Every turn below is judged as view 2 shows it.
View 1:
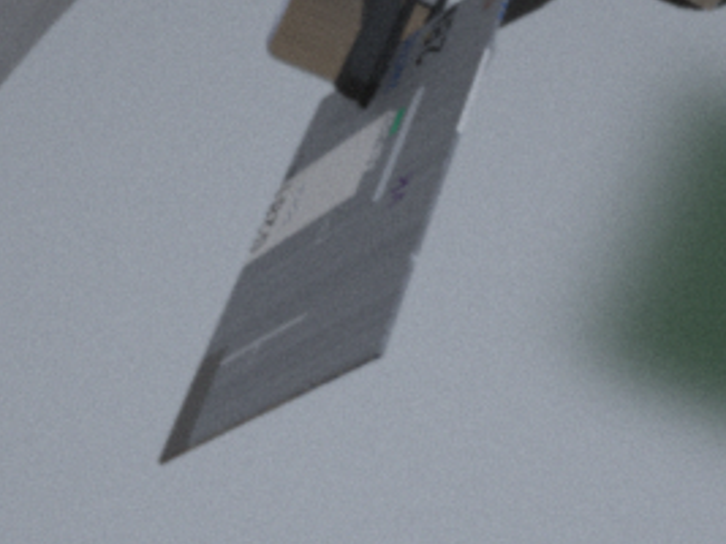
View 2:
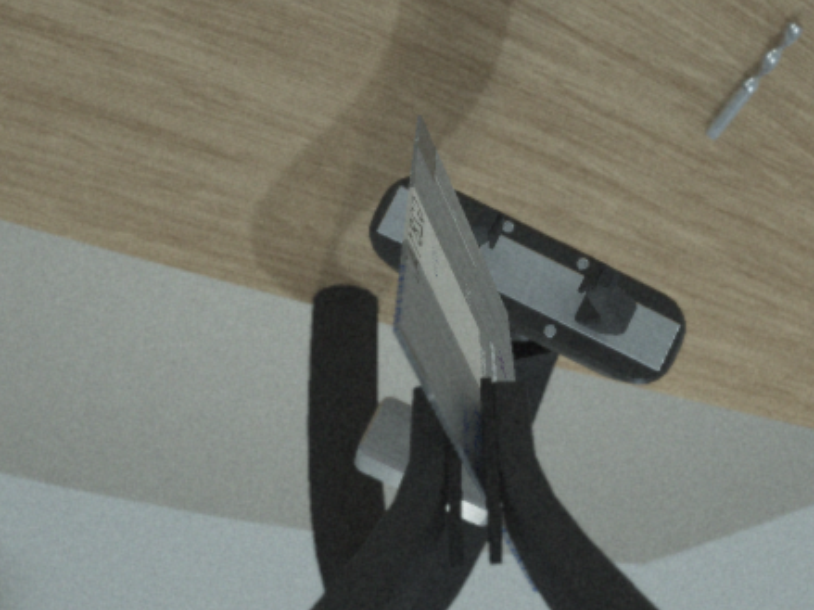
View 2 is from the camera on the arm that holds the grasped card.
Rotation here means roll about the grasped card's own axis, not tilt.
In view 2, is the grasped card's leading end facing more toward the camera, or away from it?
Away
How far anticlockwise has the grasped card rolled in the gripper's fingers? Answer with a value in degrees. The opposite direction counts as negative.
20
